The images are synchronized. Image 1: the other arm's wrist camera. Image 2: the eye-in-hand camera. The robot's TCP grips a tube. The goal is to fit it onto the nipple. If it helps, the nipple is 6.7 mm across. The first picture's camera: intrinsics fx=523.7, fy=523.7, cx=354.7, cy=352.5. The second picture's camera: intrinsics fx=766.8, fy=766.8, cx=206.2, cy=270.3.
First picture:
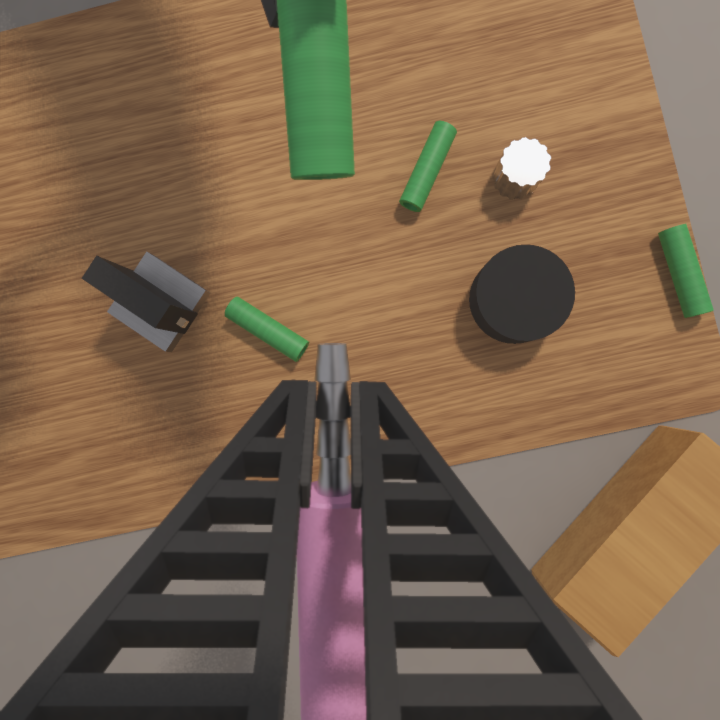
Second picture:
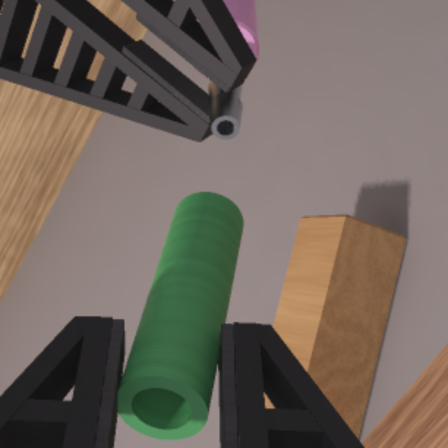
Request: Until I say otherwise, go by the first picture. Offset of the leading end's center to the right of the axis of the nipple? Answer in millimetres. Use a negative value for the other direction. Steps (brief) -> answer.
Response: Leading end at (322, 177), nipple at (332, 343)
Gap along the axis ≈ 28.4 mm
Pushed straight on, it lands at (326, 345)
Its miss has a component of 5.9 px to the left
Scale that way ≈ 5.65 px/mm
Offset = 5.9 / 5.65 = 1.0 mm
Answer: -1.0
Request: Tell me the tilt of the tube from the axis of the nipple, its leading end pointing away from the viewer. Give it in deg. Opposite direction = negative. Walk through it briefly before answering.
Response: Leading end at (322, 177)
20 mm back along its center line: (314, 45)
If it were straight, that would be at (320, 53)
The difference has a component of 10.3 px toward the viewer
At about 3.01 px/mm, that's 10.3 / 3.01 = 3.4 mm
Its back end leans asin(3.4 / 20) = 10° that way, so its leading end points away from the viewer
Answer: 10
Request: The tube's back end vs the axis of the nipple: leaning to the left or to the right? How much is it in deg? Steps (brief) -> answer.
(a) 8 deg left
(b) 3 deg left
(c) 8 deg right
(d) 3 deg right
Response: Leading end at (322, 177)
20 mm back along its center line: (314, 45)
If it were straight, that would be at (320, 53)
The difference has a component of 5.6 px to the left
At about 6.18 px/mm, that's 5.6 / 6.18 = 0.9 mm
Its back end leans asin(0.9 / 20) = 3° that way, so its leading end points to the right
Answer: b
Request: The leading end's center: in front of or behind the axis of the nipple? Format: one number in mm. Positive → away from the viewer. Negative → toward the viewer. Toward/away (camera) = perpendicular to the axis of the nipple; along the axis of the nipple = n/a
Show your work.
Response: The first picture: leading end at (322, 177), nipple at (332, 343)
The second picture: leading end at (208, 220), nipple at (225, 128)
Let g be the gap along the axis, d the offset away from the first picture's camera, and s the offset to the right in the first picture
s ≈ -1.0 mm
In the first picture it looks 28.1 mm out along the axis: 1.0 g + 0.07 d = 28.1
In the second picture it looks -2.9 mm across the axis (right is positive): 0.9 d - 0.43 s = -2.9
Solving: g = 28.4 mm, d = -3.7 mm
Answer: -3.7
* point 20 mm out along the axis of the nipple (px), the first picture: (330, 231)
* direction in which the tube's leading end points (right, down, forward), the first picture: [0.05, 0.96, 0.26]
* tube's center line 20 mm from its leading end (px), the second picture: (187, 305)
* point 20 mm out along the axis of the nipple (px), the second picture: (227, 198)
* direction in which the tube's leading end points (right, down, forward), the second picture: [0.14, -0.62, 0.77]
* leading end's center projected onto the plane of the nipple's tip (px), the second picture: (209, 116)
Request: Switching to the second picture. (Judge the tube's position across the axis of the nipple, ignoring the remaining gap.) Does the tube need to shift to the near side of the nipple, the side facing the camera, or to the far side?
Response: far
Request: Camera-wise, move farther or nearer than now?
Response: Farther
